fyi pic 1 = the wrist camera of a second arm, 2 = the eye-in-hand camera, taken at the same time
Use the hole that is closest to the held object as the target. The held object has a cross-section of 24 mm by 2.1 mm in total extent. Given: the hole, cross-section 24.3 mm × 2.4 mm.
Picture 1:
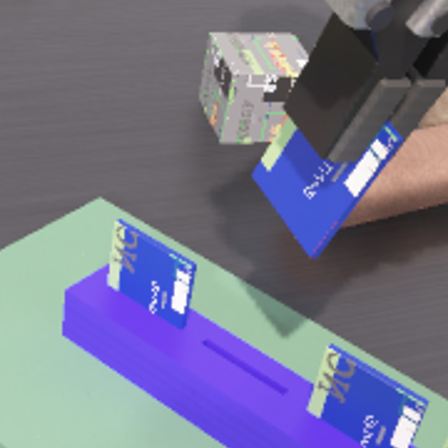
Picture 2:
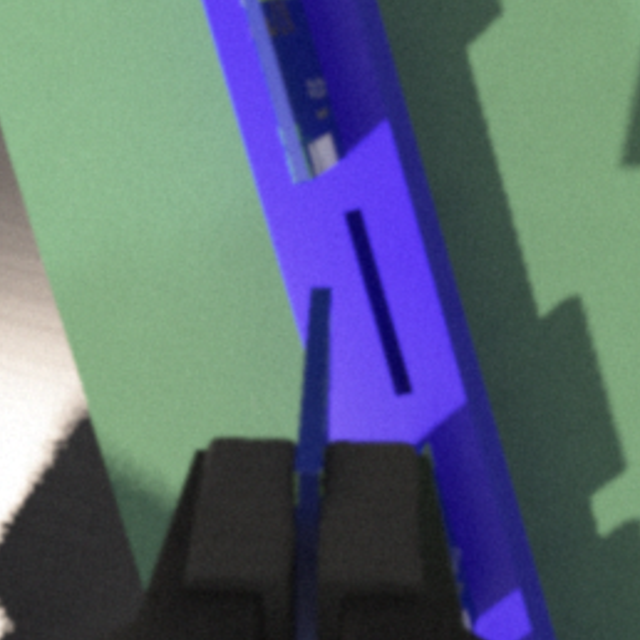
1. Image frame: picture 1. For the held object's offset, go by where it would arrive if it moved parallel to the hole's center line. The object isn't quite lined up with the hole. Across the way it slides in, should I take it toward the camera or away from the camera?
toward

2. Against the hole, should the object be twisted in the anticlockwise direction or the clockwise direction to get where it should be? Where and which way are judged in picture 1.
anticlockwise

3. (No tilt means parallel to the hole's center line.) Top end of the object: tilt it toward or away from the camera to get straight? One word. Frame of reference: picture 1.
away

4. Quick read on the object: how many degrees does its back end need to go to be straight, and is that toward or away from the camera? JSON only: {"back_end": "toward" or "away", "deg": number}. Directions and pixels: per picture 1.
{"back_end": "away", "deg": 3}

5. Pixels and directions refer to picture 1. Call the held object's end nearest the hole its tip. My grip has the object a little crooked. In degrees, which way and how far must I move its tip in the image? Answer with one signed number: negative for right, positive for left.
-17°

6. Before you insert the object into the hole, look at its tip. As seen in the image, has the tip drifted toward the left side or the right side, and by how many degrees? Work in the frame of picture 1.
The left side, 17 degrees

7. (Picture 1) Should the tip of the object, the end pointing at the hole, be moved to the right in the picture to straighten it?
Yes
